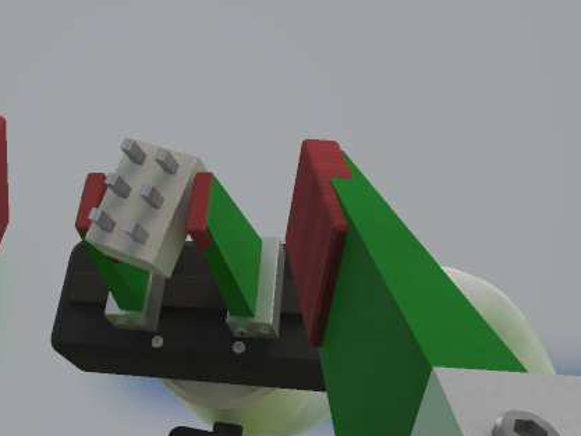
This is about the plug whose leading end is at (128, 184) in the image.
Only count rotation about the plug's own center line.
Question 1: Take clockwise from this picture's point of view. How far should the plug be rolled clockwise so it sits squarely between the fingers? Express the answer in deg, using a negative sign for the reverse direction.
-17
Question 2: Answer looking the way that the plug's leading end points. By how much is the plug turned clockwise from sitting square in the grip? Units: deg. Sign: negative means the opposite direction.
-17
